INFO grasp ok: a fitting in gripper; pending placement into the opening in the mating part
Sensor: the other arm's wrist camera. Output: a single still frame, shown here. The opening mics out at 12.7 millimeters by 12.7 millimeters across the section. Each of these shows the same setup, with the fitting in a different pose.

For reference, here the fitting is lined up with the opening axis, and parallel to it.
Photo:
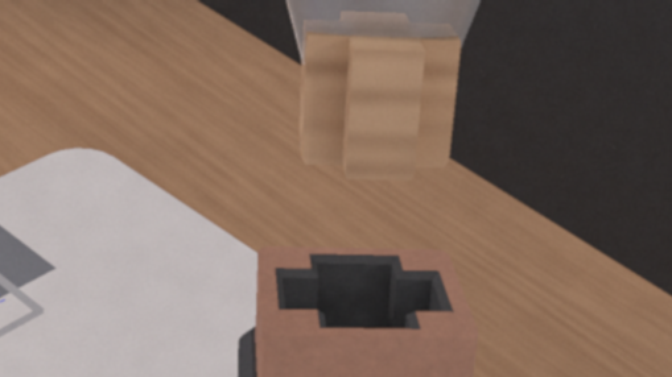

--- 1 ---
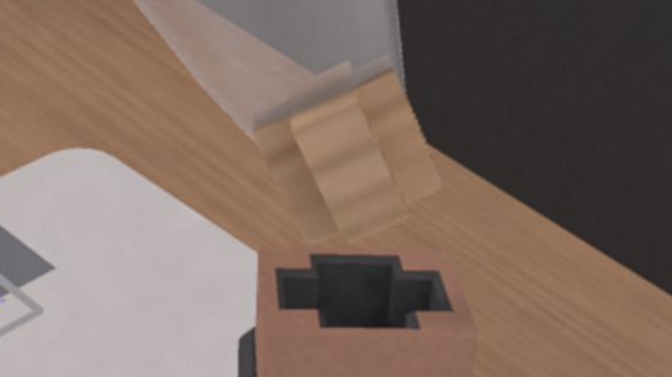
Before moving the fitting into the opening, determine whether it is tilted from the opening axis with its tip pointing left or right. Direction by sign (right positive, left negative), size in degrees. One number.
27
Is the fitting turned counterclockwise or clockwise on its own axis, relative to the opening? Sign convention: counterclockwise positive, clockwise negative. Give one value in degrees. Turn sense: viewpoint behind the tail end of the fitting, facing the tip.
-2
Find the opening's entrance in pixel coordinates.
x=361, y=289
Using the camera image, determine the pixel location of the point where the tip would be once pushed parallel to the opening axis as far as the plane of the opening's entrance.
x=366, y=301
